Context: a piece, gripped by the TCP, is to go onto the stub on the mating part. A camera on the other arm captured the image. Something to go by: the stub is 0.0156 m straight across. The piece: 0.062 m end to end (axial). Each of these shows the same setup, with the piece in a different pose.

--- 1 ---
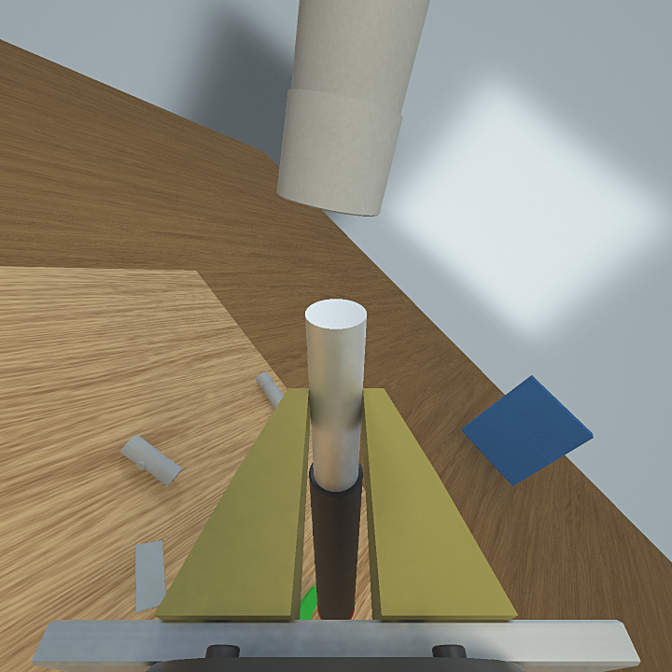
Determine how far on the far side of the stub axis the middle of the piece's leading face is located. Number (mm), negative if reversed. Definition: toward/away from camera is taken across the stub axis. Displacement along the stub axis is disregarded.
+1.5
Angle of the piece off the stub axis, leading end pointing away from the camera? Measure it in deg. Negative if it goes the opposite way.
-5
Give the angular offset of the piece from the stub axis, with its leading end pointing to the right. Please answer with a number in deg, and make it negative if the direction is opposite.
-11

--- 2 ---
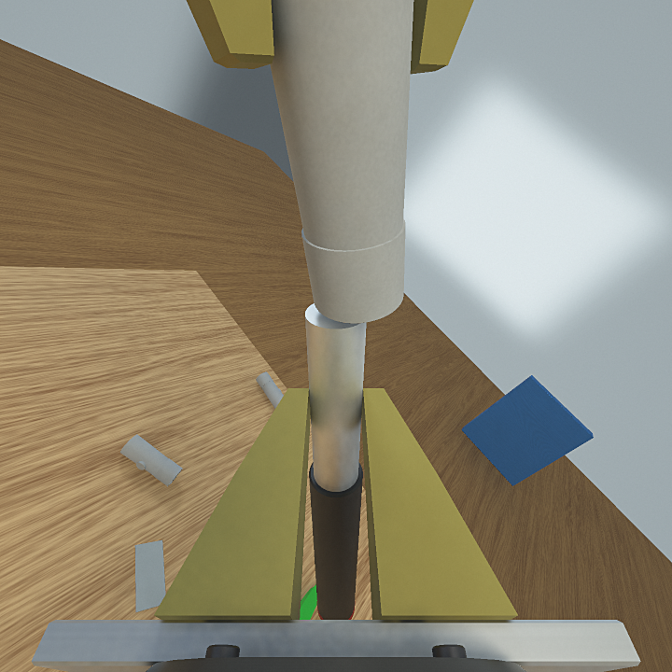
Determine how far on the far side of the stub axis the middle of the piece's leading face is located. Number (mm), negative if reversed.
+1.8
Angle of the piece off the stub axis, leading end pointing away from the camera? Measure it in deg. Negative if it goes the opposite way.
+9
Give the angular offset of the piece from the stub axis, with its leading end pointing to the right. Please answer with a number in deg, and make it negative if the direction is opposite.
+6

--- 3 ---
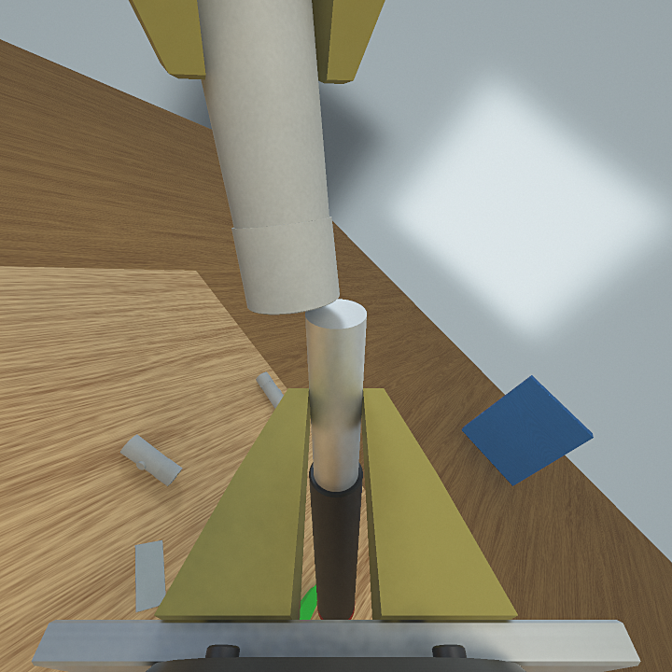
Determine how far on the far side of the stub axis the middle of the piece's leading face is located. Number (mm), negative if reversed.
-0.5
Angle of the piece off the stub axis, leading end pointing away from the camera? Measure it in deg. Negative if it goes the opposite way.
-12
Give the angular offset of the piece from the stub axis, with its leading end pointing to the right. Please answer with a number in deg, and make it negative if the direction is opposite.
+5

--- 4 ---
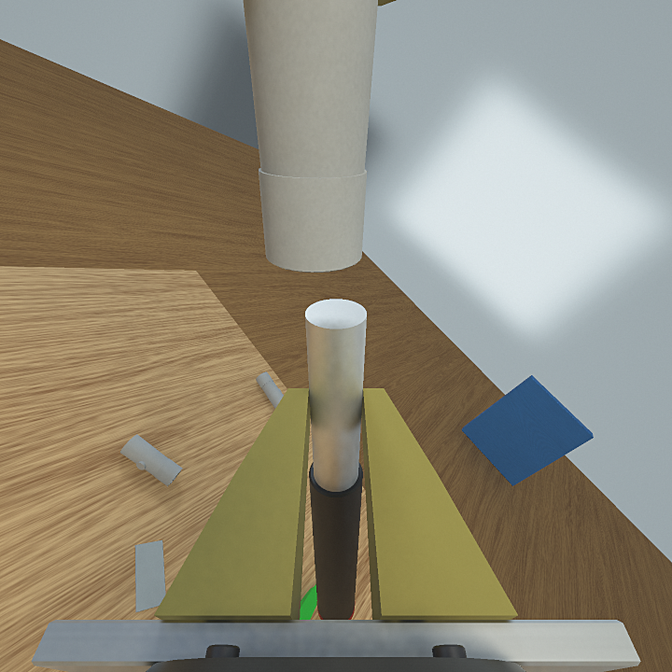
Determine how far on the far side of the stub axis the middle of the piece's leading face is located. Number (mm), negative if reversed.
+2.2
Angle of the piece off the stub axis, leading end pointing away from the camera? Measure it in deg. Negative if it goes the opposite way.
-1
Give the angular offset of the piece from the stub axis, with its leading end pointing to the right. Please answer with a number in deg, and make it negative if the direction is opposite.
-1
